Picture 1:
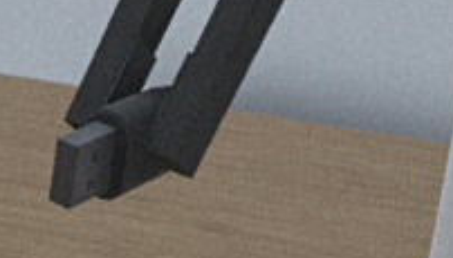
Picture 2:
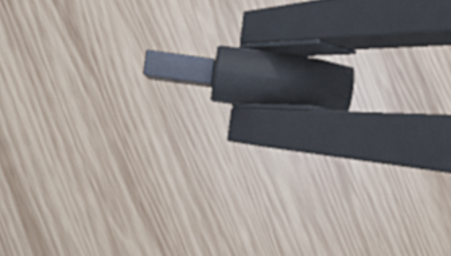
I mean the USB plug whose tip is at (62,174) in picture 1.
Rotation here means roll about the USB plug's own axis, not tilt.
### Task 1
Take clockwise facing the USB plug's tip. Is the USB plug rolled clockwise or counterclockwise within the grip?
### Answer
Clockwise

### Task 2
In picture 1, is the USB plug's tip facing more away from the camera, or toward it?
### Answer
Toward

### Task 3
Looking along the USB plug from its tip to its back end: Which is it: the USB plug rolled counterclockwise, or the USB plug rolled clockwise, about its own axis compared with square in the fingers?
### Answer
Clockwise
